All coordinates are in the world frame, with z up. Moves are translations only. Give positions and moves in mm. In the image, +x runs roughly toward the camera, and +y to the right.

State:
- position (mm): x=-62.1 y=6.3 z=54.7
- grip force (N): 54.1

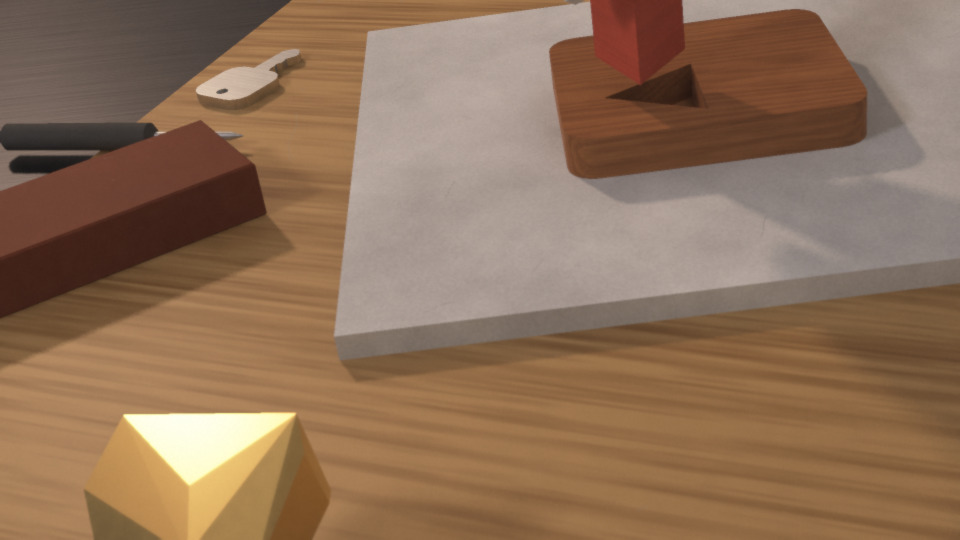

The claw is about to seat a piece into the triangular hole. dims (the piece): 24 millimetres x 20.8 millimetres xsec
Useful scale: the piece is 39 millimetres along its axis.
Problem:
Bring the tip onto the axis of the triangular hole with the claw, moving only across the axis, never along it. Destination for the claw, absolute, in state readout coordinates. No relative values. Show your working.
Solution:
Now at x=-62.1 y=6.3 z=54.7
Move by x=0.1 y=6.8 z=0.0
x: -62.1 + 0.1 = -62.0
y: 6.3 + 6.8 = 13.1
z: 54.7 + 0.0 = 54.7
Final answer: x=-62.0 y=13.1 z=54.7
